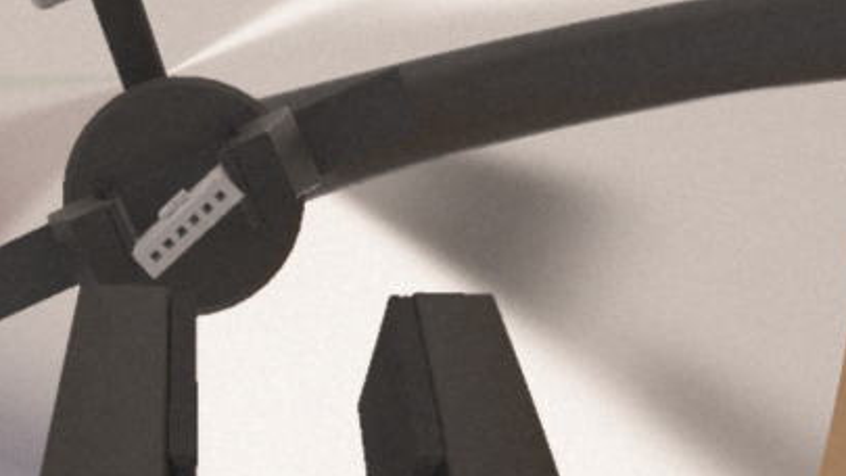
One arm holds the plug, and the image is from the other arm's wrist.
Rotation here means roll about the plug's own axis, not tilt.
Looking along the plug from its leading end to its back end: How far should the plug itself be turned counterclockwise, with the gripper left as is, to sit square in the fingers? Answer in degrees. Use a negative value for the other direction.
-19
